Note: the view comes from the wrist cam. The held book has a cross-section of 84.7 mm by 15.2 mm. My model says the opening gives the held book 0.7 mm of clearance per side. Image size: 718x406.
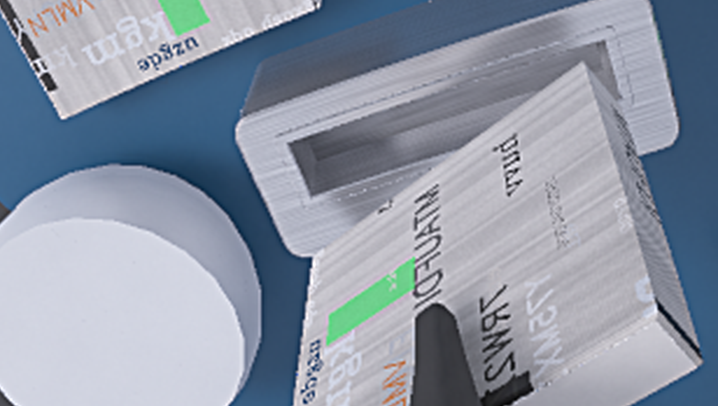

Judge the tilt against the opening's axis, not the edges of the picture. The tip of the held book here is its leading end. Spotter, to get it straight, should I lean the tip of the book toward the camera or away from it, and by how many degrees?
Away from the camera, 7°
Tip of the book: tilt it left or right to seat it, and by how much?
Left by 3°
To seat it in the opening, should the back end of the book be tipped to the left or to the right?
right
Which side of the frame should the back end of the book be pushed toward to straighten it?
Right
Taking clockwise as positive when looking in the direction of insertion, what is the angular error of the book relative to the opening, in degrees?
-22°
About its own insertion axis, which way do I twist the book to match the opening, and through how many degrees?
Clockwise, through 22 degrees.
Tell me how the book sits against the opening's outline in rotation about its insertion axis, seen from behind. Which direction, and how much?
Counterclockwise, 22 degrees
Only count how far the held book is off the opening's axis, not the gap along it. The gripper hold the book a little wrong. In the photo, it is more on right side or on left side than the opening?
Left side
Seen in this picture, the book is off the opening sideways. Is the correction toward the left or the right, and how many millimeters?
Toward the right, 1.1 mm
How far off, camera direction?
7.4 mm too far from the camera.
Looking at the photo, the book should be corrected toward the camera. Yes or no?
Yes
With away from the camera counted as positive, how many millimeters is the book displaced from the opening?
7.4 mm
